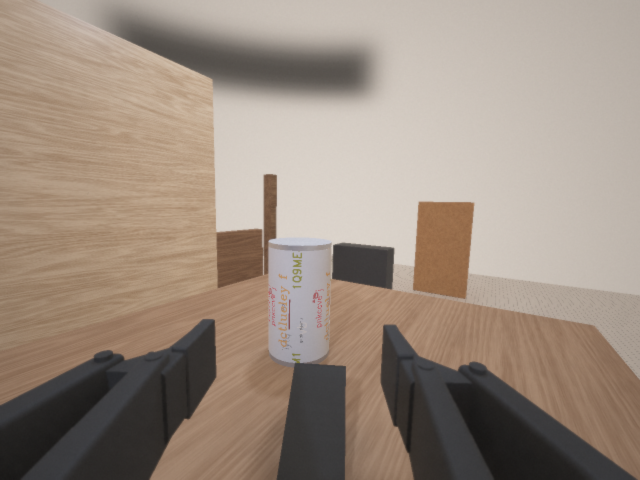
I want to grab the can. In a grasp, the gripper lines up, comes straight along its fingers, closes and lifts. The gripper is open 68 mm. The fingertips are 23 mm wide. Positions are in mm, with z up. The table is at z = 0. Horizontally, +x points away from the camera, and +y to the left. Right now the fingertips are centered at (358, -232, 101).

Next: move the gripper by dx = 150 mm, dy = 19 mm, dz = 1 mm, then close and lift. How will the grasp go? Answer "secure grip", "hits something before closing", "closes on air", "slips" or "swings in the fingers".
closes on air
